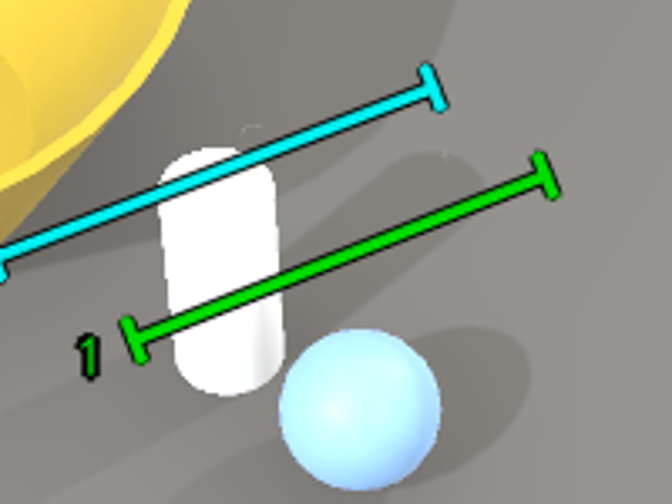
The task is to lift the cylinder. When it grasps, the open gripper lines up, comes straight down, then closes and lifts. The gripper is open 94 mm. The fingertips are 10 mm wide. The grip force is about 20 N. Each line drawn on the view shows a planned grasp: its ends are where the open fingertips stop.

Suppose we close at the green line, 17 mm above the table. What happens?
It's held firmly, and lifts cleanly.
